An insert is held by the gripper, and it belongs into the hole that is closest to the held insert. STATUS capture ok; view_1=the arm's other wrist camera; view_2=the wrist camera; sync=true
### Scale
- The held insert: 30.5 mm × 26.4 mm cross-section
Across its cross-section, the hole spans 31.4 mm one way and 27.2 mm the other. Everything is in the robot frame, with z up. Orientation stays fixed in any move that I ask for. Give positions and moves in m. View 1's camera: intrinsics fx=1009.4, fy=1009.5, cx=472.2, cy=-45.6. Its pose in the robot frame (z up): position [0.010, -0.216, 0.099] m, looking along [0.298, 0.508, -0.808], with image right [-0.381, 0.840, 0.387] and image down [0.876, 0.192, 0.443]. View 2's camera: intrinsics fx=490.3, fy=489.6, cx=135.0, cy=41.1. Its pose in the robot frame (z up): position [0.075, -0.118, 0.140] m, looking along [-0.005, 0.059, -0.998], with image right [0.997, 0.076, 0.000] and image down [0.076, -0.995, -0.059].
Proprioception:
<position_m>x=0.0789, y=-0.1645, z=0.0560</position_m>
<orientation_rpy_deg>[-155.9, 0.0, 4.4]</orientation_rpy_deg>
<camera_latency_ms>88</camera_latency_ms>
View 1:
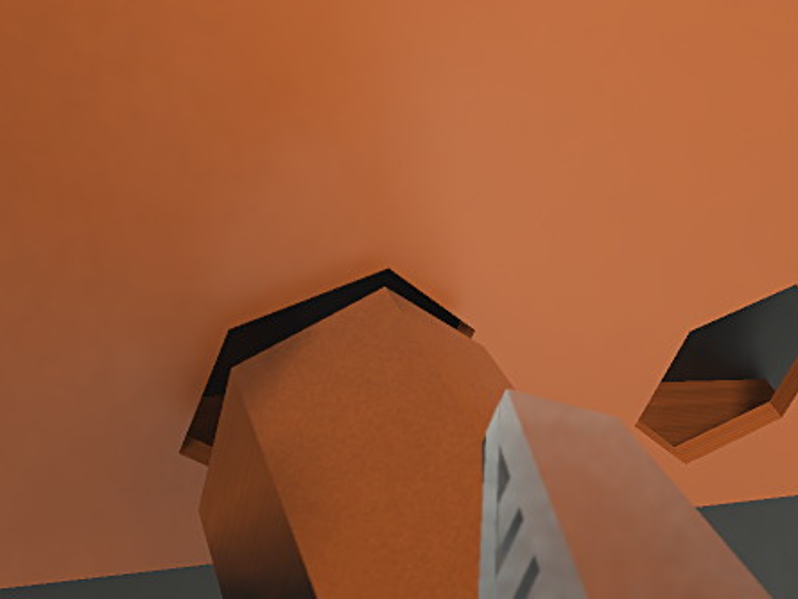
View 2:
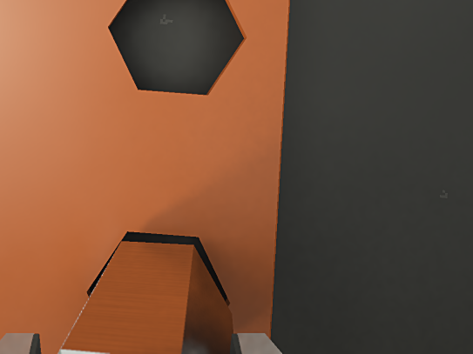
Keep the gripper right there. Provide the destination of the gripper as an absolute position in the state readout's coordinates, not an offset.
x=0.0789, y=-0.1645, z=0.0560

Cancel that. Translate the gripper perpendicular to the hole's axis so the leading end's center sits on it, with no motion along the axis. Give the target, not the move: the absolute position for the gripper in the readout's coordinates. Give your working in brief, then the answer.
Now at x=0.0789, y=-0.1645, z=0.0560
Move by x=0.0003, y=0.0000, z=0.0000
x: 0.0789 + 0.0003 = 0.0792
y: -0.1645 + 0.0000 = -0.1645
z: 0.0560 + 0.0000 = 0.0560
Final answer: x=0.0792, y=-0.1645, z=0.0560
